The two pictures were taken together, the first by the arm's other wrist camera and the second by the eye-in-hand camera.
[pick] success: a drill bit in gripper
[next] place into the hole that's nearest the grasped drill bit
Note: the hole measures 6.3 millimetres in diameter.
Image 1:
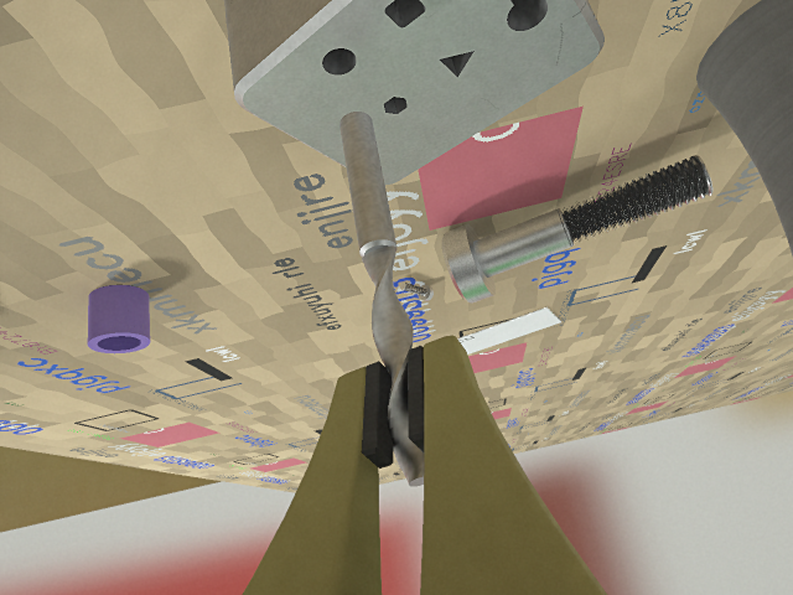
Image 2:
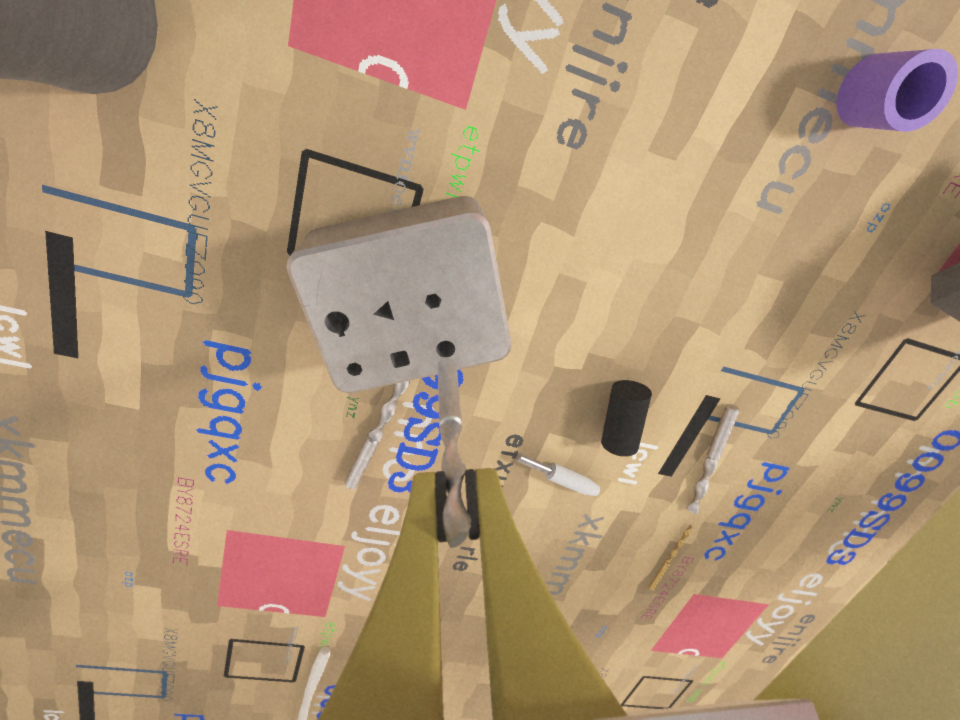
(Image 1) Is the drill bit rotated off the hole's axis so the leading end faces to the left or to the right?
right

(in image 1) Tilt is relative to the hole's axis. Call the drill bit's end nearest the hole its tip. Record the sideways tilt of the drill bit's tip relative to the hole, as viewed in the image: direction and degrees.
Right, 2°

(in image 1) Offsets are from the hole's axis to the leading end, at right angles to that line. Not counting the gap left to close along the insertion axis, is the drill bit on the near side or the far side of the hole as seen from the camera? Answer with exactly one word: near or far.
far

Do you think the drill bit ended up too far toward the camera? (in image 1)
No

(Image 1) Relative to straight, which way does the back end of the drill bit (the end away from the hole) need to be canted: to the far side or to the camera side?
Far side

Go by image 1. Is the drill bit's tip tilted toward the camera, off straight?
No.

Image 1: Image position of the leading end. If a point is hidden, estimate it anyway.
(355, 121)

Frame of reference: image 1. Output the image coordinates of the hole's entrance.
(339, 62)

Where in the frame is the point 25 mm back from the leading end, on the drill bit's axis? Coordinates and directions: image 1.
(376, 237)

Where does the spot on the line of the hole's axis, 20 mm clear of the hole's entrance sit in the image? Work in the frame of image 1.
(357, 148)

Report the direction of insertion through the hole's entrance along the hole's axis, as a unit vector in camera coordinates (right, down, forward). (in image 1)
[-0.20, -0.90, 0.40]

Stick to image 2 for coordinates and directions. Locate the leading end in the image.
(446, 365)

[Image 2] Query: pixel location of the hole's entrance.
(445, 349)

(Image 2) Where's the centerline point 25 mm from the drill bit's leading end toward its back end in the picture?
(450, 418)

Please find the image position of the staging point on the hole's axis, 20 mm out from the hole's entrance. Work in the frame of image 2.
(448, 380)

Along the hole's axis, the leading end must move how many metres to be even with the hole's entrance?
0.0132 m

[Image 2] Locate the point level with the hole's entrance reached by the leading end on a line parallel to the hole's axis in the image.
(445, 345)

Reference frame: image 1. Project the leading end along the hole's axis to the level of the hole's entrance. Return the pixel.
(343, 66)
